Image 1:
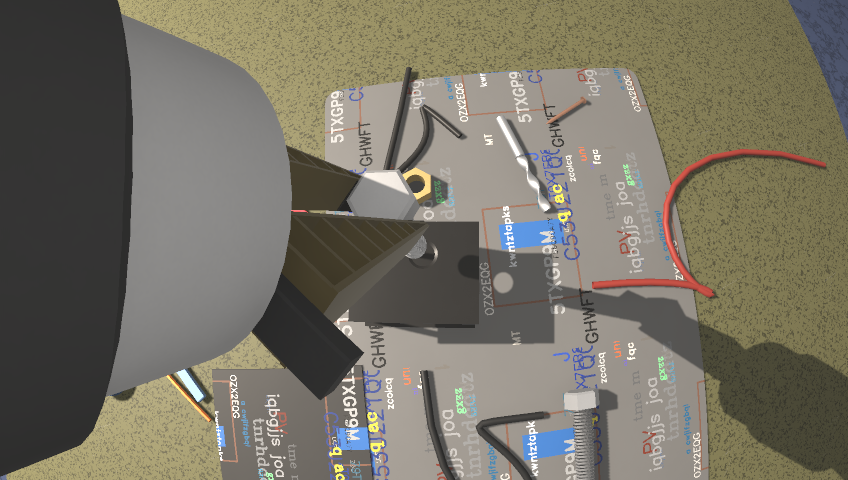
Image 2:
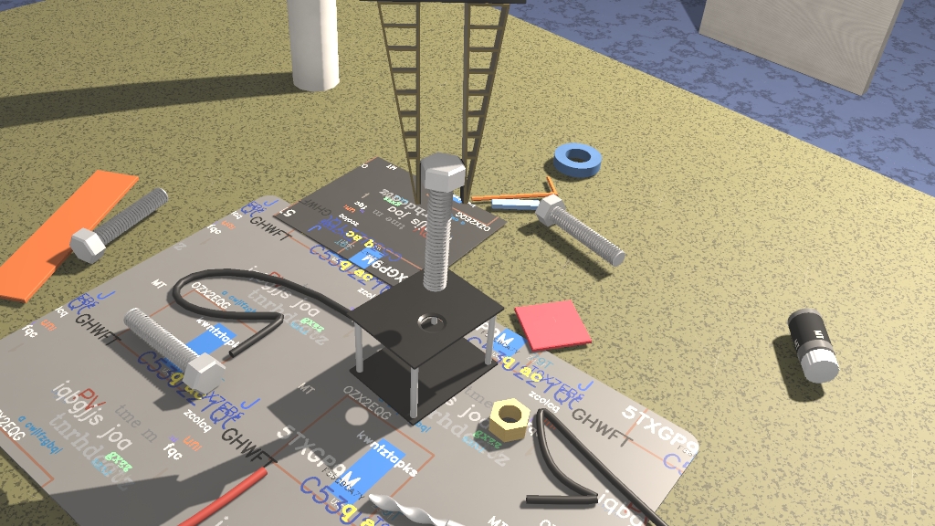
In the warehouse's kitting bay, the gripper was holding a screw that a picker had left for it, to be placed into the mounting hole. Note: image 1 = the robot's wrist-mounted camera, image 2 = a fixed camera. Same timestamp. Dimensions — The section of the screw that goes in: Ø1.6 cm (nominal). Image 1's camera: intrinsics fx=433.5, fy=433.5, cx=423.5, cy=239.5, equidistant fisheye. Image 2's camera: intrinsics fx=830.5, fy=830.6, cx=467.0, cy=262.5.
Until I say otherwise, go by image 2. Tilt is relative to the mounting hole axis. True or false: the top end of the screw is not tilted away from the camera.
False
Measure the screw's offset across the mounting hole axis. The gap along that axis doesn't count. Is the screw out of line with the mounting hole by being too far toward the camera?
No
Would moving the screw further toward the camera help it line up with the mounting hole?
Yes
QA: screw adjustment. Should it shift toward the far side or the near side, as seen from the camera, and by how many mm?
Near side, 3.6 mm
